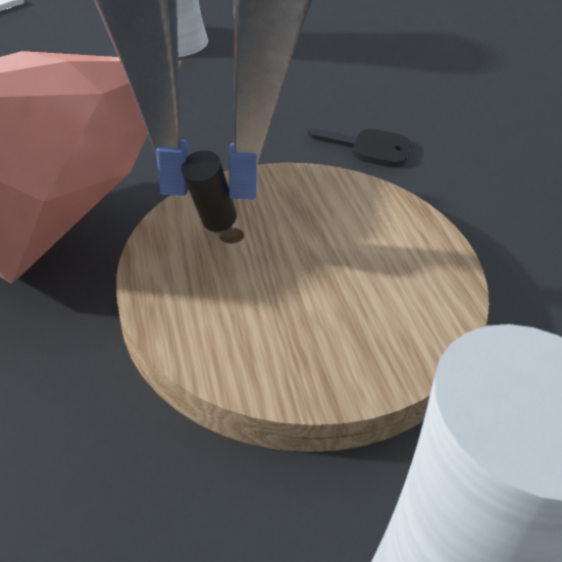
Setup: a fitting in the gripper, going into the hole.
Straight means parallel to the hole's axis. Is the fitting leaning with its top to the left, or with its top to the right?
Top to the left

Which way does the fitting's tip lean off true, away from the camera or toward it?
Away

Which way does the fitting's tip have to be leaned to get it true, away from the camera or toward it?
Toward

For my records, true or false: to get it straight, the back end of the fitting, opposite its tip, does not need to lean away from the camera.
False

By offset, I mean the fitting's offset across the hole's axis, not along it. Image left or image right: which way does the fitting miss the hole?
Image left

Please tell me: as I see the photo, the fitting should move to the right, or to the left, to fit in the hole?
To the right

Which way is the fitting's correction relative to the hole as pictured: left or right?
Right

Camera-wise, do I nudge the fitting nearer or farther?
nearer

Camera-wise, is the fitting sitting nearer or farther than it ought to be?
farther
